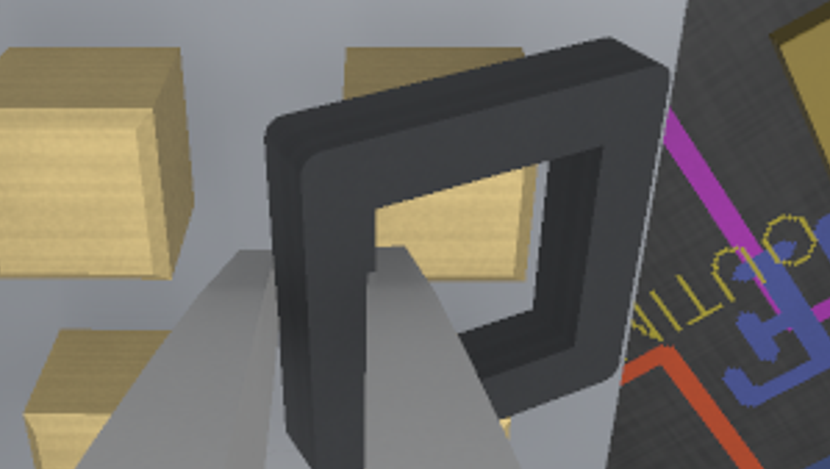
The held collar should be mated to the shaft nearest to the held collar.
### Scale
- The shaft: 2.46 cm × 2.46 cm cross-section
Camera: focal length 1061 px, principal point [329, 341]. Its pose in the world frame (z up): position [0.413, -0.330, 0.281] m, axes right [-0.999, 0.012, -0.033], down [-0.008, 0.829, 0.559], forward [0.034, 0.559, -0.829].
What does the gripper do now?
Tilt the held collar's back end 27° left and 8° closer to the camera, pivoting on its leading end. Then slide it straight on.
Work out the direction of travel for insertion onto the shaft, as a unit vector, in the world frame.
[0.00, 0.00, -1.00]
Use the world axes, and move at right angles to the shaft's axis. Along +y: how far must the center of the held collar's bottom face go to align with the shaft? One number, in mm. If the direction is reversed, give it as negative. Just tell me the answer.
+0.5
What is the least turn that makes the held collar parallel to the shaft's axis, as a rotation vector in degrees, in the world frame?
[3, 28, 0]
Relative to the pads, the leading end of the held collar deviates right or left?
Left
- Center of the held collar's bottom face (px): [444, 246]
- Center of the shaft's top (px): [438, 206]
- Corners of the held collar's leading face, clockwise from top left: [261, 118], [619, 32], [575, 339], [285, 441]
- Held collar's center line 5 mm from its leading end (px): [466, 267]
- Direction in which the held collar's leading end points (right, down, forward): [-0.44, -0.54, 0.72]
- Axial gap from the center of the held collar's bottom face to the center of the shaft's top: 11.5 mm
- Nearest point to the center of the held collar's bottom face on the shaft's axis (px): [444, 250]
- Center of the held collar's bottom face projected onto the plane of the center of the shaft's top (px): [439, 202]
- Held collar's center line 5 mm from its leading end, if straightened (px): [446, 268]
